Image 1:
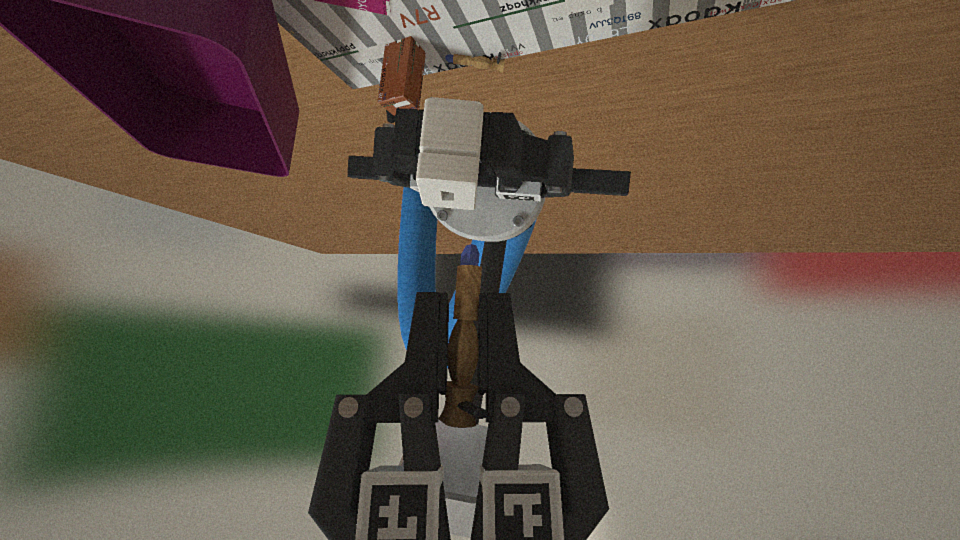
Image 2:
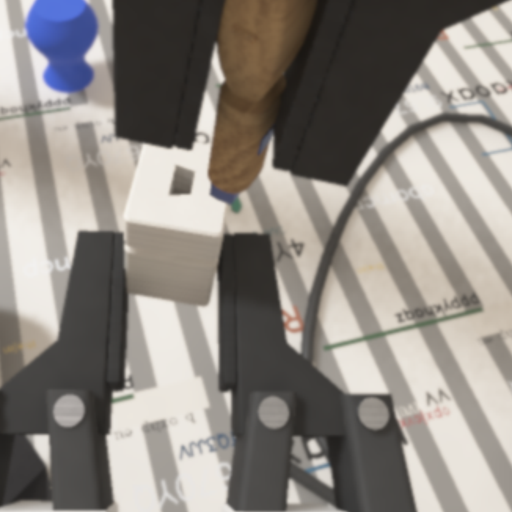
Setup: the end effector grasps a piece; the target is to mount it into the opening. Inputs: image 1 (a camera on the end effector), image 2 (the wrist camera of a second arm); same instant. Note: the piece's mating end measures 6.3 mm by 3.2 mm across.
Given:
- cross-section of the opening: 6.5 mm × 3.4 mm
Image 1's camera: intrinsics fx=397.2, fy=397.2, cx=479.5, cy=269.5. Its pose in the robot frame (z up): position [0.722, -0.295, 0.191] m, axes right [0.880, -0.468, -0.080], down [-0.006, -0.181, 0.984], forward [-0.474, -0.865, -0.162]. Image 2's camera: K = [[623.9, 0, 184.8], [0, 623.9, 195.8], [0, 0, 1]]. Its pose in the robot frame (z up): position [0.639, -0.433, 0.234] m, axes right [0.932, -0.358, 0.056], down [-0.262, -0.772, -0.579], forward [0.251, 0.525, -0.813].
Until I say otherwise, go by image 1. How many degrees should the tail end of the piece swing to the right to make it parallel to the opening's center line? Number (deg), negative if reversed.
0
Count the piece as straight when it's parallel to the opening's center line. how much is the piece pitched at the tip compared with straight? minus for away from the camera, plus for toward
+5°
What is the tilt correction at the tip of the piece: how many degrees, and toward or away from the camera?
5° away from the camera
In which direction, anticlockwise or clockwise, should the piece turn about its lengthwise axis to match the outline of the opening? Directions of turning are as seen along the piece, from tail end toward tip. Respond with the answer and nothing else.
anticlockwise
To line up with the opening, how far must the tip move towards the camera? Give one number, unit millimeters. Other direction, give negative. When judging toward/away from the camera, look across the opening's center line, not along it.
+9
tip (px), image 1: (471, 245)
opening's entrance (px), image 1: (447, 196)
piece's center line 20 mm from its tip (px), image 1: (465, 315)
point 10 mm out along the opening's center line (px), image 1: (444, 231)
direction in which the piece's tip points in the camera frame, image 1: [0.08, -0.99, 0.12]
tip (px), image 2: (229, 195)
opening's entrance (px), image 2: (182, 181)
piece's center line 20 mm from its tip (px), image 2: (251, 94)
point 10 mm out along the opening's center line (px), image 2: (186, 137)
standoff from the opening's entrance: 10 mm
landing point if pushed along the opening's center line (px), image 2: (221, 238)
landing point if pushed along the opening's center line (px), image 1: (474, 211)
